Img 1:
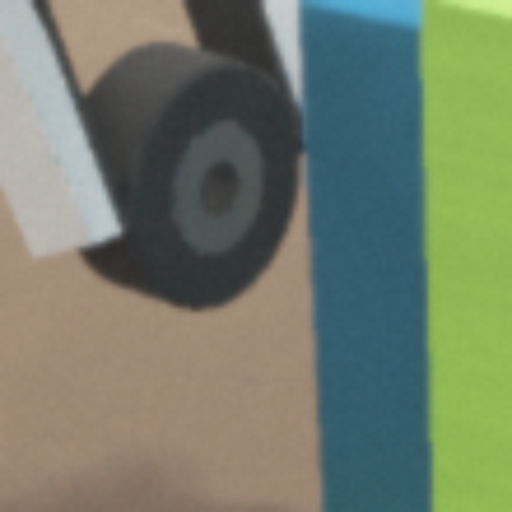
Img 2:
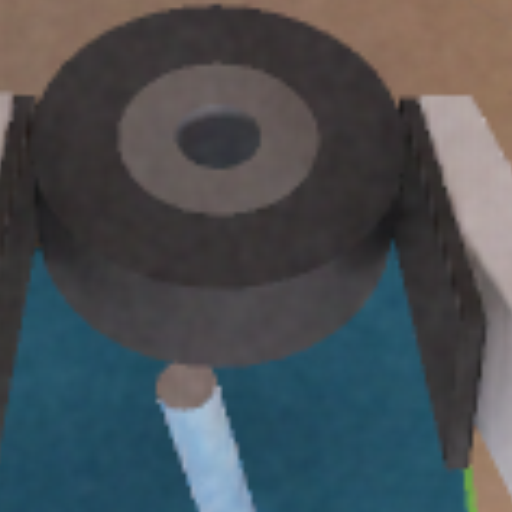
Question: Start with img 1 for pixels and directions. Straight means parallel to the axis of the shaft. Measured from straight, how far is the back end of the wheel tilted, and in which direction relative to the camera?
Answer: 9°, away from the camera

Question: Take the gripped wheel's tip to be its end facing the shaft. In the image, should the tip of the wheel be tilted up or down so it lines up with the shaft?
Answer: up

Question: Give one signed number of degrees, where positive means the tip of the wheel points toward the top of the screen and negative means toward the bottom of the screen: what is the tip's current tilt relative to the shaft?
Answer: -3

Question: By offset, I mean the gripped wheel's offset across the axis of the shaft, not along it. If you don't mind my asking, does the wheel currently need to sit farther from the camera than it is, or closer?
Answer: closer

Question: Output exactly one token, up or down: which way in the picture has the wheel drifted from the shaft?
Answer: up

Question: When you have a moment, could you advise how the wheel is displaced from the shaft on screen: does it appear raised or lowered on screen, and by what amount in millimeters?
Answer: Raised, 3 mm
